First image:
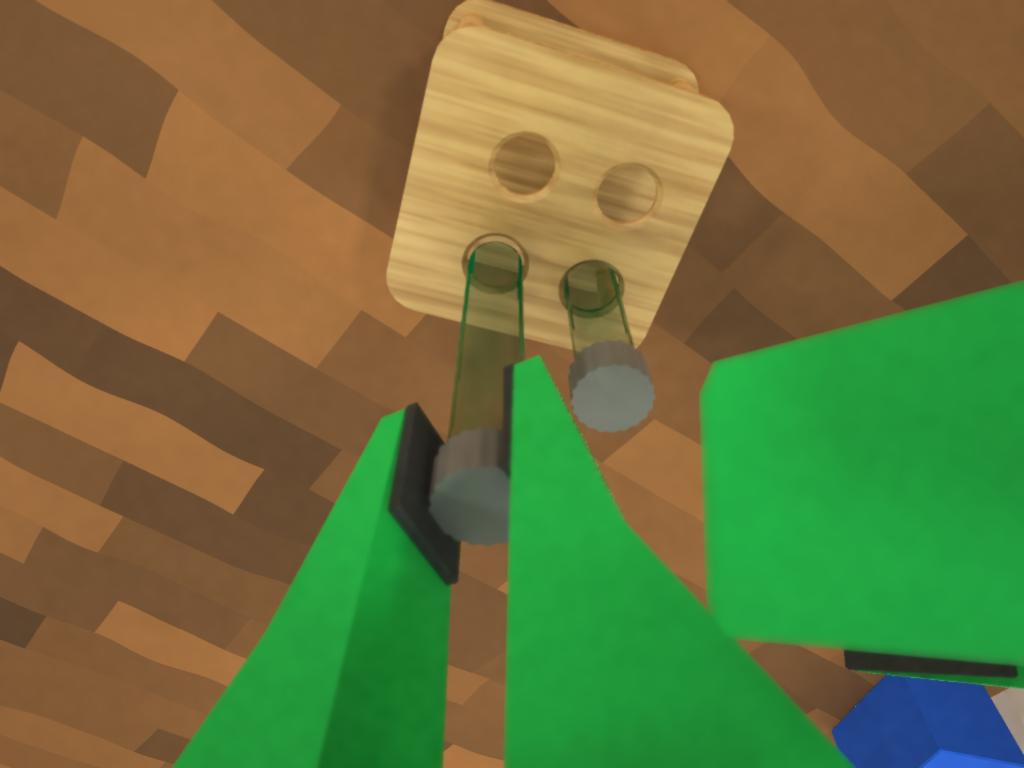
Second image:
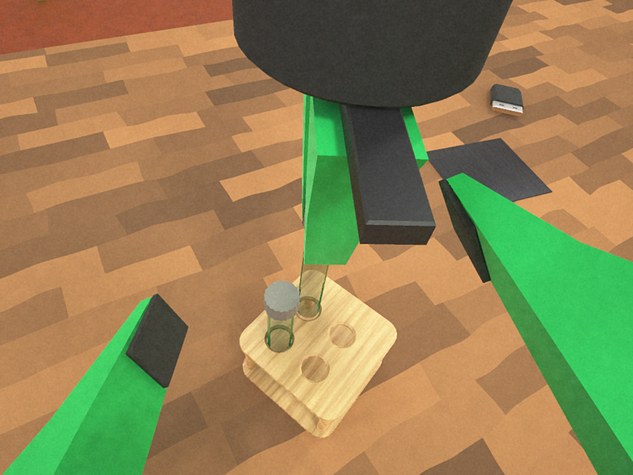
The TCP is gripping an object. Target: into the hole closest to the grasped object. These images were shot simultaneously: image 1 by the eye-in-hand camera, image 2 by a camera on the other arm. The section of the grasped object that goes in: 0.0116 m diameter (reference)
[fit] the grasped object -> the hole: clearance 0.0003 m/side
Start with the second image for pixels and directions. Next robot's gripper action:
It's lined up and straight, so guide it straight in.
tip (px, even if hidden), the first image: (495, 264)
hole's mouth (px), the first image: (495, 264)
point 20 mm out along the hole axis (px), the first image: (494, 310)
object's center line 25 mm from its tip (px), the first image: (492, 324)
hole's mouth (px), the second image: (307, 308)
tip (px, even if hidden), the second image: (307, 308)
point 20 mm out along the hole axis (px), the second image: (311, 288)
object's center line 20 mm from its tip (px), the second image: (311, 287)
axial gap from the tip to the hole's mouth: 0.2 mm
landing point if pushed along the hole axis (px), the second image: (307, 308)
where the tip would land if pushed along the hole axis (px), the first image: (495, 264)
